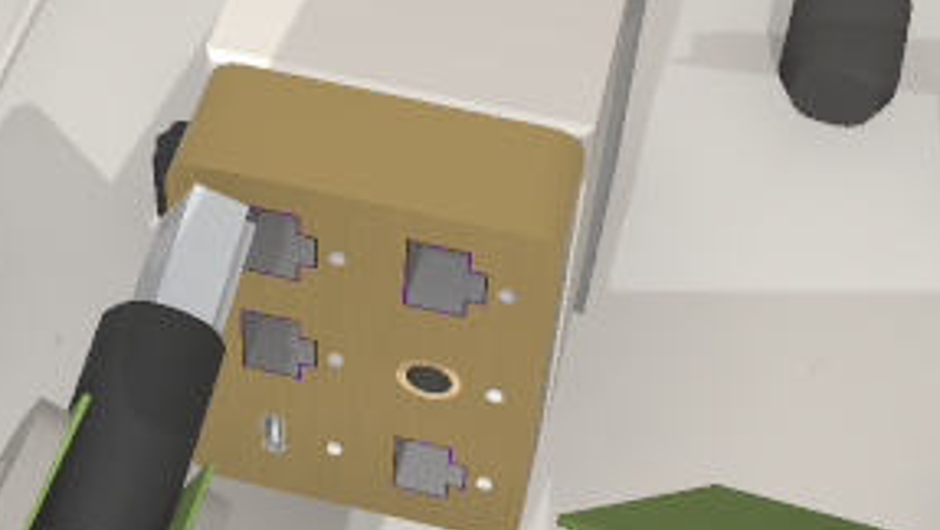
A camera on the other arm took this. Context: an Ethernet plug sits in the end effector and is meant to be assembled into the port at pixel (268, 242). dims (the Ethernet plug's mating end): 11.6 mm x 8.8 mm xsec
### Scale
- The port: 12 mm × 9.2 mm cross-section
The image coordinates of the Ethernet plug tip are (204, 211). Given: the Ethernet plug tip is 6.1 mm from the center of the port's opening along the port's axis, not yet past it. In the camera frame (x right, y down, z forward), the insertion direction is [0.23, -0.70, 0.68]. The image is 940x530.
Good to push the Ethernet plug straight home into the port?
No. Tilt the Ethernet plug's back end 3 deg to the left and 9 deg nearer to the camera, pivoting on its leading end. Roll it 27 deg anticlockwise, as seen from its back end. Move the Ethernet plug 8.1 mm to the right and 9.9 mm further from the camera. Then guide it straight in.
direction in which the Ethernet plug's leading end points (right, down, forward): [0.22, -0.81, 0.55]
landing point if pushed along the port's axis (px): (220, 170)
